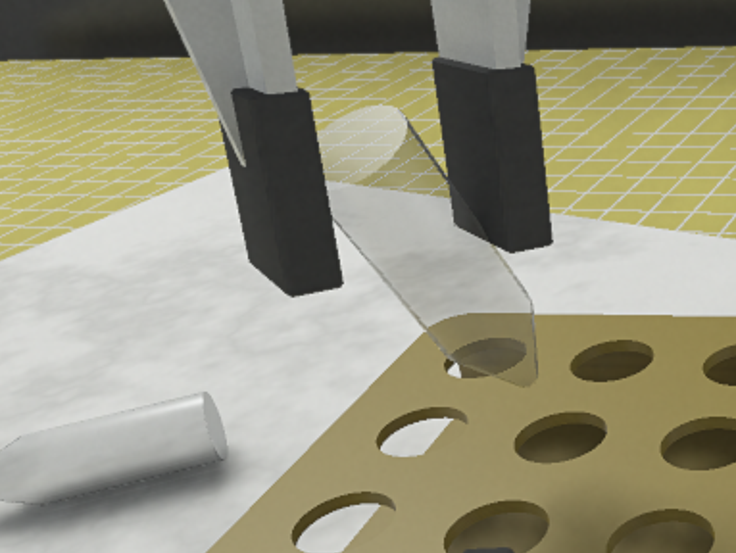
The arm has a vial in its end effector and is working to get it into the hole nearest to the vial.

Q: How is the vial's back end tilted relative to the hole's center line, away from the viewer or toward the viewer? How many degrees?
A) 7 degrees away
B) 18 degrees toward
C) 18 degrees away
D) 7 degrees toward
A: B
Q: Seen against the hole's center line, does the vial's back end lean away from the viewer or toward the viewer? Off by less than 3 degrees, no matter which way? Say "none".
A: toward
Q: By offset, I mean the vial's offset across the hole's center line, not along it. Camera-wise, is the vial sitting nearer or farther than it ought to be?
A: nearer
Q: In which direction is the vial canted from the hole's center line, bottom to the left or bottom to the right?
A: right
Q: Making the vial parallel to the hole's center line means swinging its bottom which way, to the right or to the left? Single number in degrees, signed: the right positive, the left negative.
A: -17
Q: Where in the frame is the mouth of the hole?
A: [560, 436]
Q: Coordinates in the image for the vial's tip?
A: [527, 377]
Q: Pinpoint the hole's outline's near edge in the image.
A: [566, 460]
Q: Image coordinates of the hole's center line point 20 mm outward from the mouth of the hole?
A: [542, 359]
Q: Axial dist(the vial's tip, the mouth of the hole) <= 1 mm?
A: no
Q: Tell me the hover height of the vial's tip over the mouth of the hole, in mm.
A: 21
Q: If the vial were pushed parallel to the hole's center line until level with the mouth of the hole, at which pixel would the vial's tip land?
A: [547, 461]
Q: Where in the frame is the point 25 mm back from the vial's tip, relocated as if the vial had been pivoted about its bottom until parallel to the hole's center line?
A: [501, 268]
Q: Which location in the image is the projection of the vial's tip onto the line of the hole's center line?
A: [541, 354]
